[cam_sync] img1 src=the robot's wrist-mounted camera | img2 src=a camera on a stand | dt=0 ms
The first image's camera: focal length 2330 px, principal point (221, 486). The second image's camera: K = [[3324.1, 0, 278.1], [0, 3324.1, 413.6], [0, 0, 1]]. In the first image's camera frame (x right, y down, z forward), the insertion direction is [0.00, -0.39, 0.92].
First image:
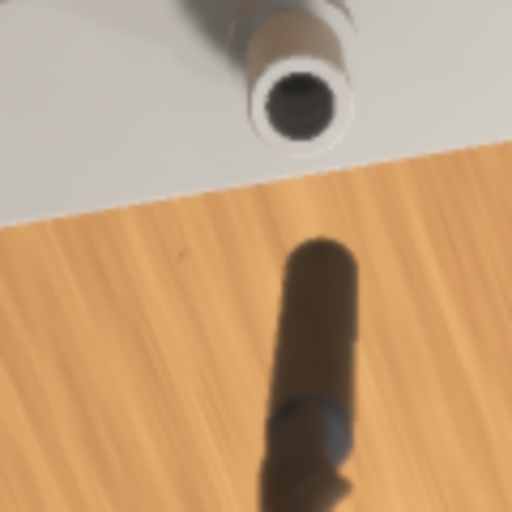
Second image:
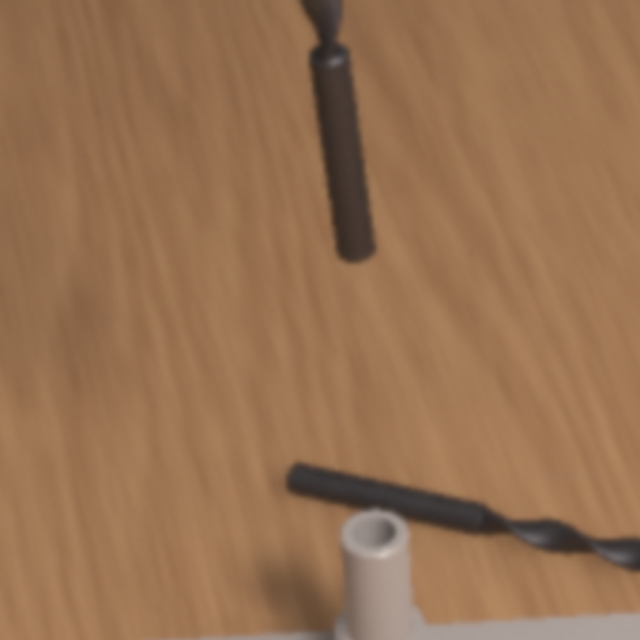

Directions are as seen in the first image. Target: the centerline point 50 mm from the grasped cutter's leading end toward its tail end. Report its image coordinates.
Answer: (303, 504)
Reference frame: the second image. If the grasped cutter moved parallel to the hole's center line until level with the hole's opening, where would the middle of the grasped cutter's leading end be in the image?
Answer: (373, 530)
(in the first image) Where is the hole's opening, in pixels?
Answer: (300, 106)
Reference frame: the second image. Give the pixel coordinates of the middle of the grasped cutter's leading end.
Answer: (356, 253)
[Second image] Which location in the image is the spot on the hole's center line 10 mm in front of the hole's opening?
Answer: (371, 488)
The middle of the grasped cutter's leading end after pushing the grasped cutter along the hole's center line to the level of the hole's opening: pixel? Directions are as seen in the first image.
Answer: (300, 103)
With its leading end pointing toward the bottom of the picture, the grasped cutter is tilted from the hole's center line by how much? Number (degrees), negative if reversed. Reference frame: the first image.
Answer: 0
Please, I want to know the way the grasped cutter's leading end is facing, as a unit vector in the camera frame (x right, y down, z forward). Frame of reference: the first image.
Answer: [0.06, -0.39, 0.92]
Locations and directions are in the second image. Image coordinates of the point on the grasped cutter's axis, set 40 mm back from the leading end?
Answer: (327, 43)
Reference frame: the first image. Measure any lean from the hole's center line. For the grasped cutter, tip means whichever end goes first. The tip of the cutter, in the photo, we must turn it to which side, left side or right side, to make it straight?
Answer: left
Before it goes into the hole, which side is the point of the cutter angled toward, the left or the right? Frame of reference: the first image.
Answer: It's angled toward the right.
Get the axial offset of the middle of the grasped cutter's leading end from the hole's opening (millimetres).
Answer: 59.7 mm
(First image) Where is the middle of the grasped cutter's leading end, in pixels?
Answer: (321, 271)
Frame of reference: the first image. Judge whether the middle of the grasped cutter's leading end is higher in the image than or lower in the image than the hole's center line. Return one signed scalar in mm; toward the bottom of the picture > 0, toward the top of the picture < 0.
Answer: -0.4
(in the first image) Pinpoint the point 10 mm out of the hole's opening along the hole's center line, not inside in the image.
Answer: (303, 129)
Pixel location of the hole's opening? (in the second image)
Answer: (373, 532)
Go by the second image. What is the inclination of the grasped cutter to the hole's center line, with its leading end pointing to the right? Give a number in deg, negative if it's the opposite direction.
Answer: 3
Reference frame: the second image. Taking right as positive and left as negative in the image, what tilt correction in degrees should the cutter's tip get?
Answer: -3°
